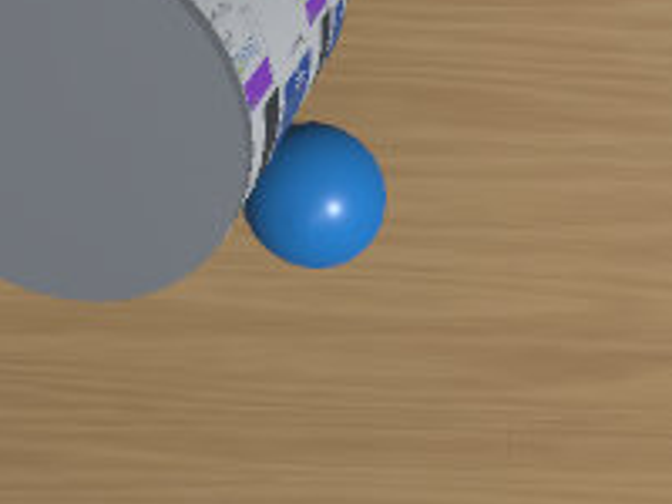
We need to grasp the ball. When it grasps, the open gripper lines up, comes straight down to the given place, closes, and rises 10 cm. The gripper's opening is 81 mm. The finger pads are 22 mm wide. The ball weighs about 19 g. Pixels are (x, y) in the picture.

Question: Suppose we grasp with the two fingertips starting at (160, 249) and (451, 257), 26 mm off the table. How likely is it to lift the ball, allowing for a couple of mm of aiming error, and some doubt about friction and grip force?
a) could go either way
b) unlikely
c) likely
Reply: a
